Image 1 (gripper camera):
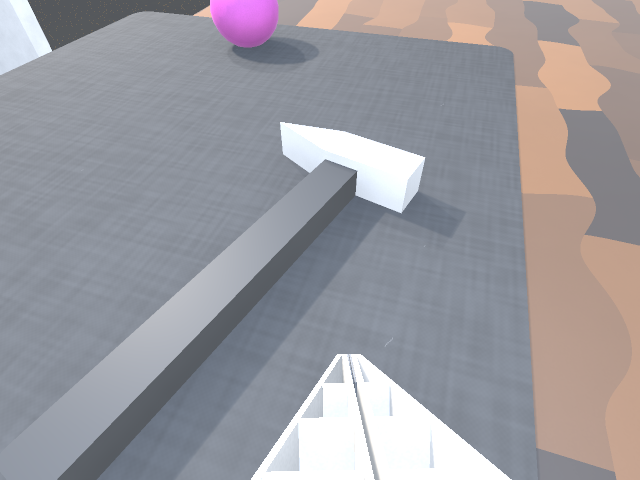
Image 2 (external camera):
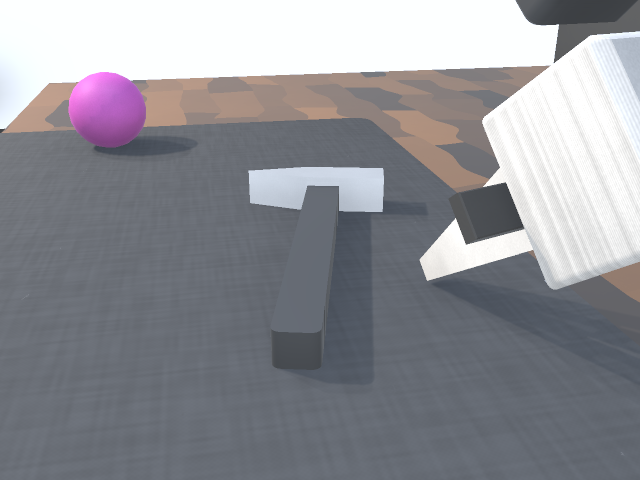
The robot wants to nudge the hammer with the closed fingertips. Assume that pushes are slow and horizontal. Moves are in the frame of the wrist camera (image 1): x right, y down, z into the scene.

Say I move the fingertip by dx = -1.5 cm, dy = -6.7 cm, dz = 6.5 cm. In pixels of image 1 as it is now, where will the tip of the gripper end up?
(311, 198)

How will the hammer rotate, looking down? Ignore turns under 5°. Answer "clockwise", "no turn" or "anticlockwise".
clockwise

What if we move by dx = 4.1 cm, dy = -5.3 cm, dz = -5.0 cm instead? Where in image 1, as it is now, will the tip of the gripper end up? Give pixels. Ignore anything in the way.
(550, 205)

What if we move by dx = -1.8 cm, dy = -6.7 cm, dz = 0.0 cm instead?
(298, 180)

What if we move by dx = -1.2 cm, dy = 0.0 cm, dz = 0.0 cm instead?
(314, 368)

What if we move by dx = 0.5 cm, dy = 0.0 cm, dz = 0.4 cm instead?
(362, 365)
